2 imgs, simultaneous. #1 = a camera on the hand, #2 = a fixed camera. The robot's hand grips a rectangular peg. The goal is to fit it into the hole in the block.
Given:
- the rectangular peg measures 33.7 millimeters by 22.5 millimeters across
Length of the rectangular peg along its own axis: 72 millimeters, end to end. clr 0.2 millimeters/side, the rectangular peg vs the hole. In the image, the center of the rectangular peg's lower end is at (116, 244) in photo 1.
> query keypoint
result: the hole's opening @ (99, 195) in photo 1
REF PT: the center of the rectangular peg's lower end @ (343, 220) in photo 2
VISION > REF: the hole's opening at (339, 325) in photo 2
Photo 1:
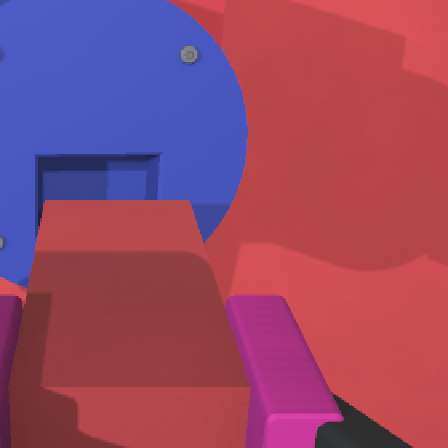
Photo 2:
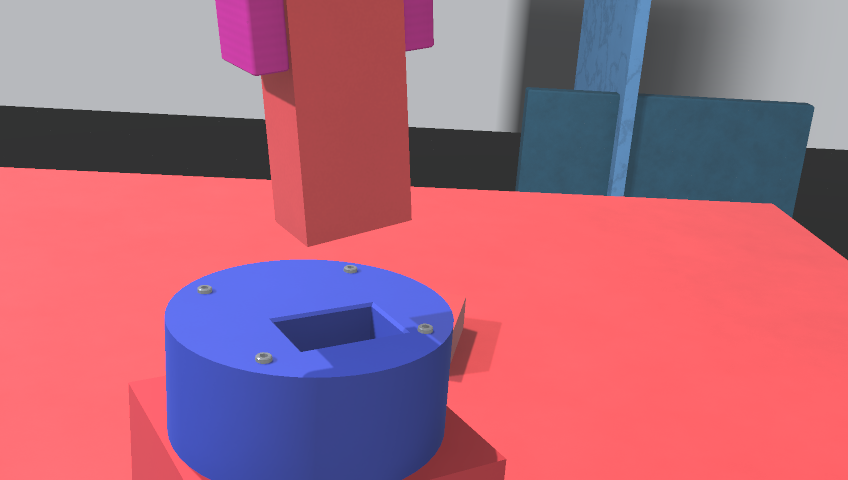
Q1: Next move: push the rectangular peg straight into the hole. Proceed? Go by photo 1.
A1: No. Swing the rectangular peg's rear end 6.9° right, pivoting on its leading end. Then slide it straight in.
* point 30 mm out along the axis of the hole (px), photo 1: (114, 237)
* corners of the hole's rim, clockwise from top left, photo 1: (38, 157), (160, 156), (156, 231), (38, 234)
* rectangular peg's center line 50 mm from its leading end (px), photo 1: (123, 365)
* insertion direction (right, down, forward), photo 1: [-0.12, -0.32, 0.94]
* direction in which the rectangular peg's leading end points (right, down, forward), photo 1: [0.00, -0.34, 0.94]
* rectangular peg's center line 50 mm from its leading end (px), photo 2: (331, 52)
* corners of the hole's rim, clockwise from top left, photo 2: (273, 319), (371, 303), (405, 331), (302, 350)
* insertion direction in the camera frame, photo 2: [-0.07, 0.94, 0.33]
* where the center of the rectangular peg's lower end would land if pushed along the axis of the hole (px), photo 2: (339, 325)
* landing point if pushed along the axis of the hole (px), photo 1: (99, 195)
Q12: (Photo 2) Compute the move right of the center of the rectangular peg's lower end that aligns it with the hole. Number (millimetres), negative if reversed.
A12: 0
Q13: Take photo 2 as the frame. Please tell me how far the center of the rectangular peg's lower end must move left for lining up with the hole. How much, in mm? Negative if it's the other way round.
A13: 0
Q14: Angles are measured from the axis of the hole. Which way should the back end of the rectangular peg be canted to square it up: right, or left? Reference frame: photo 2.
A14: It should be canted right.
